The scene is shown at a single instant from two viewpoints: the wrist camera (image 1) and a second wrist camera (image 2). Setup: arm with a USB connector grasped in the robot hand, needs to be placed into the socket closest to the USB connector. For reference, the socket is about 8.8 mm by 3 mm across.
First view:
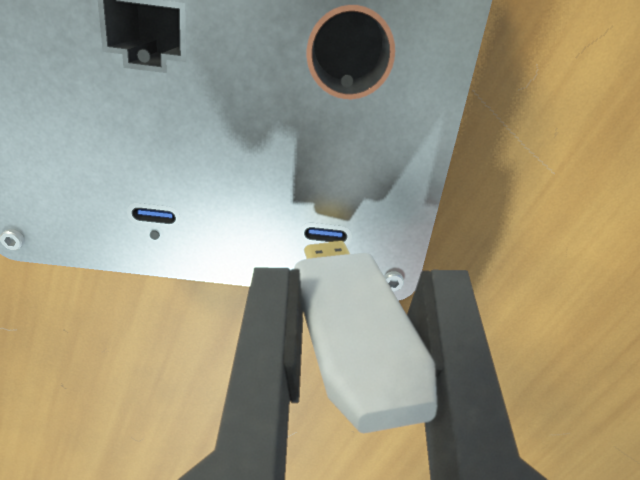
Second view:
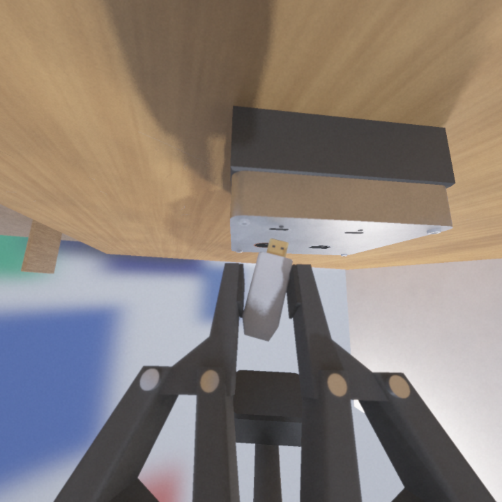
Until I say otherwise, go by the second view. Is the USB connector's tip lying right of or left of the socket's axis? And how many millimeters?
Right, 0.2 mm
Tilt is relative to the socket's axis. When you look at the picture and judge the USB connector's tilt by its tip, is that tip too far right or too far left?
The tip is too far right.
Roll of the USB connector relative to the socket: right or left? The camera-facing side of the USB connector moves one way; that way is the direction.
Left
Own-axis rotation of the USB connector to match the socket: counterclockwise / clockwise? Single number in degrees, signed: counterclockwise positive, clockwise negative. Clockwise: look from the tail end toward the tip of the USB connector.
-6
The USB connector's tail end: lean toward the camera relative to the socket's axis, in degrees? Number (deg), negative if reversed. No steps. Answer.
4
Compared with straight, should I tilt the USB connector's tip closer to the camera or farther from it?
Closer to the camera.
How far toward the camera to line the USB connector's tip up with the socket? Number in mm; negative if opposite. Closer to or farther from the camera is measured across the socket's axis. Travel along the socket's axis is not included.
0.0
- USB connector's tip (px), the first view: (324, 247)
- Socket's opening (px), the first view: (325, 235)
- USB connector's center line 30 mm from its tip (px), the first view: (372, 359)
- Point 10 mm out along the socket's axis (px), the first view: (325, 260)
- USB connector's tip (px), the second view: (279, 240)
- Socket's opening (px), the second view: (278, 229)
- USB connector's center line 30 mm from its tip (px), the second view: (262, 311)
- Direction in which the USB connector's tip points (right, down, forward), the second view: [0.25, -0.95, 0.20]
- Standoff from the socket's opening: 5.1 mm
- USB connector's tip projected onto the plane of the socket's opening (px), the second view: (279, 229)
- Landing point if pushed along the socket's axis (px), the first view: (324, 234)
